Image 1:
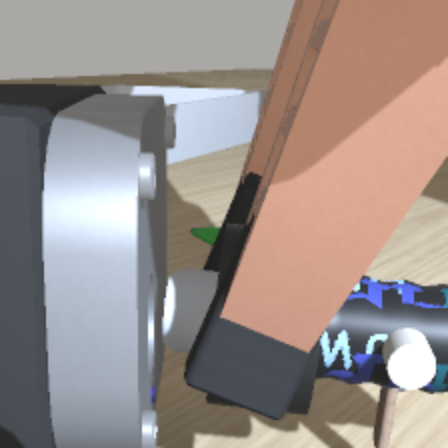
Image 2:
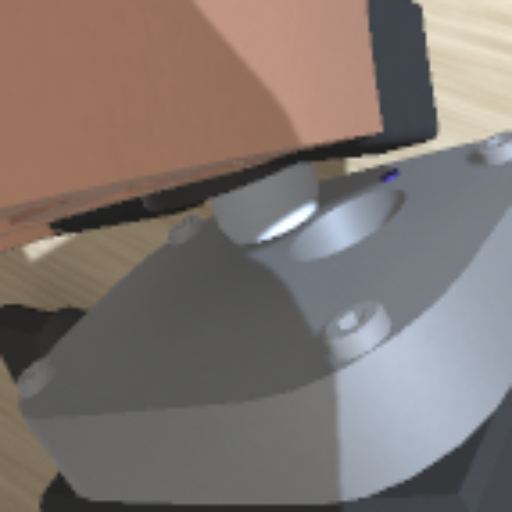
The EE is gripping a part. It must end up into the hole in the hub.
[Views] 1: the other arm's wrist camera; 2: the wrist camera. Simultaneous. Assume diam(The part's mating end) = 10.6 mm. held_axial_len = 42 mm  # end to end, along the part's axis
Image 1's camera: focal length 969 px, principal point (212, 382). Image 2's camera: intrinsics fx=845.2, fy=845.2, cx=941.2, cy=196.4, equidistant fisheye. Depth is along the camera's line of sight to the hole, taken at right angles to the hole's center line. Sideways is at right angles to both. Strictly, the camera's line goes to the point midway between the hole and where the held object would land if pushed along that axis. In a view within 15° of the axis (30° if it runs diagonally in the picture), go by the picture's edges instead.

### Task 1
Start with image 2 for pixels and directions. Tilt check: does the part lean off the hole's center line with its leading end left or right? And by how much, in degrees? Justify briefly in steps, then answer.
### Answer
Leading end at (275, 222)
10 mm back along its center line: (241, 118)
If it were straight, that would be at (231, 123)
The difference has a component of 10.8 px right
At about 10.55 px/mm, that's 10.8 / 10.55 = 1.0 mm
Its tail end leans asin(1.0 / 10) = 6° that way, so its leading end points left
So: Left, 6°
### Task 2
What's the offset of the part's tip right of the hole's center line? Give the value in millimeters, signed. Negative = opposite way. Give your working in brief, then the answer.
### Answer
Leading end at (275, 222), hole at (346, 223)
Gap along the axis ≈ 1.5 mm
Pushed straight in, it lands at (281, 236)
Its miss has a component of 64.5 px left
Scale that way ≈ 10.51 px/mm
Offset = 64.5 / 10.51 = 6.1 mm
So: -6.1
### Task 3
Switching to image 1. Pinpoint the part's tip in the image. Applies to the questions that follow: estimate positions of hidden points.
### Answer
(167, 308)
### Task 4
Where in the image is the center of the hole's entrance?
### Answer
(151, 324)
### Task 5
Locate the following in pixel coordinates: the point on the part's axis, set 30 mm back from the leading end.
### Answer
(403, 335)
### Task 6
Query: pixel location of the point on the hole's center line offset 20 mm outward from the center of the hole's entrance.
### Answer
(320, 327)
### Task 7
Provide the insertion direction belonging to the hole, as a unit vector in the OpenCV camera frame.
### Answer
[-1.00, -0.02, 0.00]
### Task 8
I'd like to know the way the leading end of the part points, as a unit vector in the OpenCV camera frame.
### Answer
[-0.99, -0.11, 0.04]
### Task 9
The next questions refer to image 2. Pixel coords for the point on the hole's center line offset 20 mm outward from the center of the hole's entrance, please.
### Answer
(260, 6)
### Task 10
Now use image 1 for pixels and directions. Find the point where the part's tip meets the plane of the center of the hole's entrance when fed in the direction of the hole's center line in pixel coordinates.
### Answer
(155, 308)
